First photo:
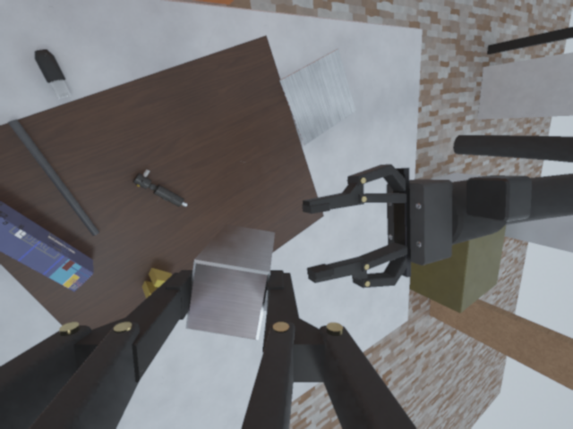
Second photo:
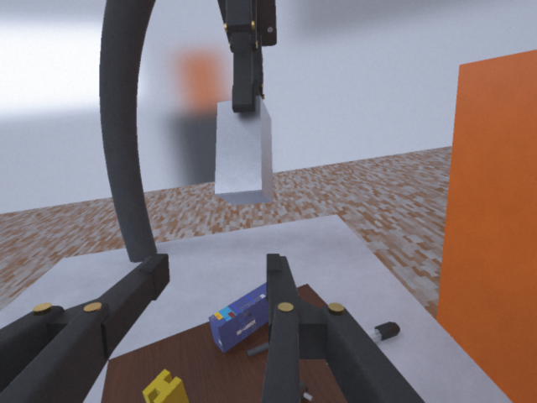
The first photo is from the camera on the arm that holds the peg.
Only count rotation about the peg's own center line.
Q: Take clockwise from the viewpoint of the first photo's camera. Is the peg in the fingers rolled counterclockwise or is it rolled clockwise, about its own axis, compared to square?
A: clockwise
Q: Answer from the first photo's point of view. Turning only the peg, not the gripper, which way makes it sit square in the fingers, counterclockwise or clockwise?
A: counterclockwise
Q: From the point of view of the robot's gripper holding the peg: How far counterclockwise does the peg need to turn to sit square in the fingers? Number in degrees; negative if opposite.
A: 10
